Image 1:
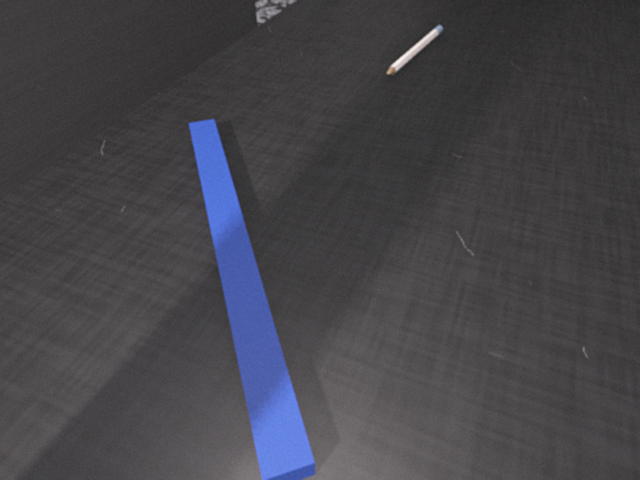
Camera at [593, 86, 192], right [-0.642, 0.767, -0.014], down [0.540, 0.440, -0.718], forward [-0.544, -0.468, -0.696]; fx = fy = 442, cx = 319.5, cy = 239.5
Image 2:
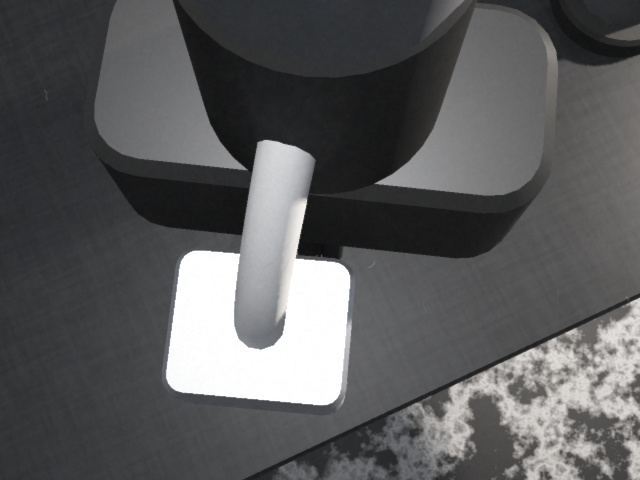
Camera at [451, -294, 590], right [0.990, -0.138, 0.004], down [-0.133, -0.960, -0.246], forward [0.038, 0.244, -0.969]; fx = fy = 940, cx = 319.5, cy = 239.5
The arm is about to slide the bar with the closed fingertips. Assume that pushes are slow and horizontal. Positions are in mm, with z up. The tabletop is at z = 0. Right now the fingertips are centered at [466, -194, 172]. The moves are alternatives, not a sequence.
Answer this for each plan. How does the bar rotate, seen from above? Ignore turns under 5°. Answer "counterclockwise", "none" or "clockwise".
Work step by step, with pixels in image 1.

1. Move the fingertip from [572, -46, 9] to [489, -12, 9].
Center of mass: [231, 240]
Path: [133, 376] to [309, 301]
Looking along the push, its line passes 66 mm right of the center of mass.
Pushing on the right turns it counterclockwise.
Answer: counterclockwise

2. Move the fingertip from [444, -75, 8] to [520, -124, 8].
Center of mass: [231, 240]
Path: [280, 209] to [135, 240]
Looking along the push, its line passes 16 mm right of the center of mass.
Pushing on the right turns it counterclockwise.
Answer: counterclockwise

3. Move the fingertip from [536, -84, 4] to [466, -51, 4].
Center of mass: [231, 240]
Path: [154, 292] to [285, 249]
Looking along the push, its line passes 20 mm right of the center of mass.
Pushing on the right turns it counterclockwise.
Answer: counterclockwise

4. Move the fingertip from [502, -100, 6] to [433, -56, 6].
Center of mass: [231, 240]
Path: [185, 244] to [314, 216]
Looking along the push, its line passes 6 mm left of the center of mass.
Pushing on the left turns it clockwise.
Answer: clockwise

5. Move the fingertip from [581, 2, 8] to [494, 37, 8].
Center of mass: [231, 240]
Path: [183, 463] to [381, 360]
Looking along the push, its line passes 113 mm right of the center of mass.
Pushing on the right turns it counterclockwise.
Answer: counterclockwise
